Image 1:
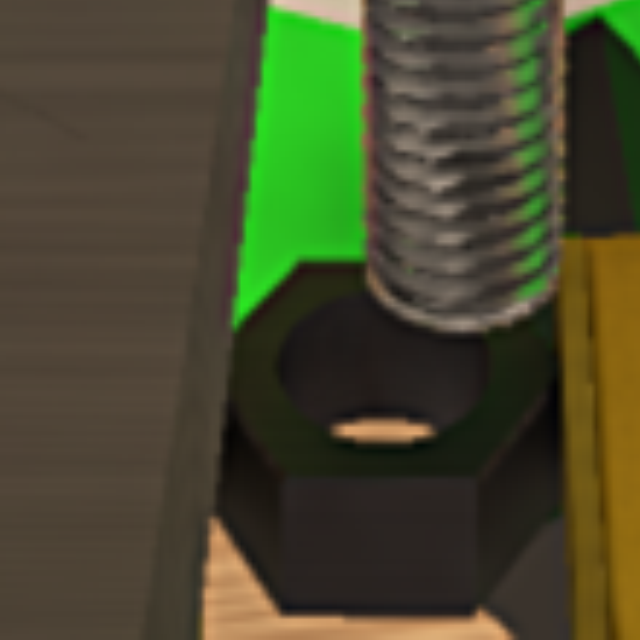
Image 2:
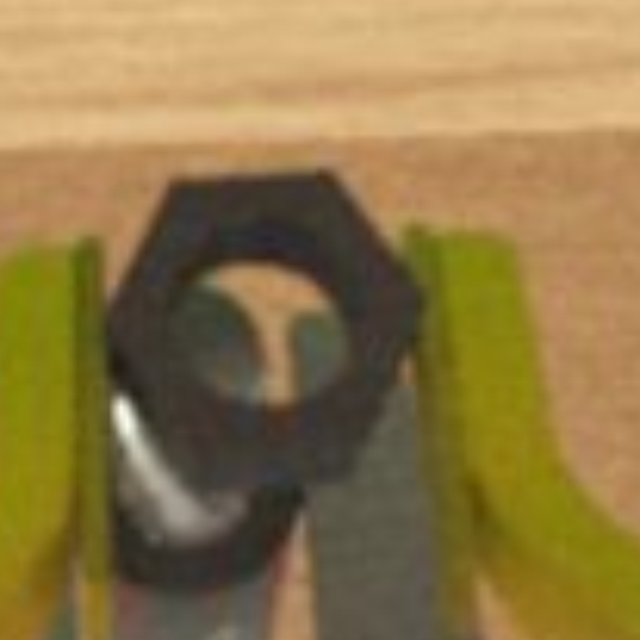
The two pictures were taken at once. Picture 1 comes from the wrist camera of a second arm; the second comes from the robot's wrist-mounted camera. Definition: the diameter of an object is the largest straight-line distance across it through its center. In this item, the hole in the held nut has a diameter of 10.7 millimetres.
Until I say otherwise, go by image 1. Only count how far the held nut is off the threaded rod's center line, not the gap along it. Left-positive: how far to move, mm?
-4 mm
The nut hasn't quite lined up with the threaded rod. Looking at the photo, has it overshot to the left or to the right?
It has overshot to the left.
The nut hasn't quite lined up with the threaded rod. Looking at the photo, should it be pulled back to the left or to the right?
It should be pulled back to the right.
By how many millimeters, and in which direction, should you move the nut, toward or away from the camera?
1 mm away from the camera
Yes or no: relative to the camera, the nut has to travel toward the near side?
No
